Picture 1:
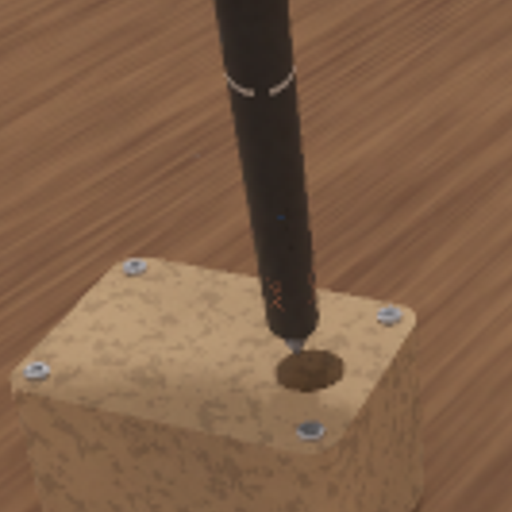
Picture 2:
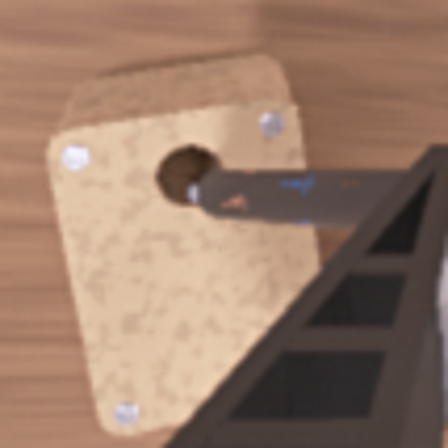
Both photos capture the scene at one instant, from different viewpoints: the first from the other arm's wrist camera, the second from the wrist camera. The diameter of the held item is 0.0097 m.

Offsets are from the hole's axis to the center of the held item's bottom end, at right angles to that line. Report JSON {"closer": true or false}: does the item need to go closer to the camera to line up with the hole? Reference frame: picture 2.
{"closer": true}

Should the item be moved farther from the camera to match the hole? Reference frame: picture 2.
No

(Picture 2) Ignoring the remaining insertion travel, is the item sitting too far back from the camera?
Yes.

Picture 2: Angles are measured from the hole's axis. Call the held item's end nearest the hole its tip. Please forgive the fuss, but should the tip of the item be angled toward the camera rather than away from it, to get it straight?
Yes

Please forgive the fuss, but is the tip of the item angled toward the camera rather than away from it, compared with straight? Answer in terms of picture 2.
No

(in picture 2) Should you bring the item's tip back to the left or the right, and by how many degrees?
The right, 22°

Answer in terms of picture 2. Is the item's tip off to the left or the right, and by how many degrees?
The left, 22°
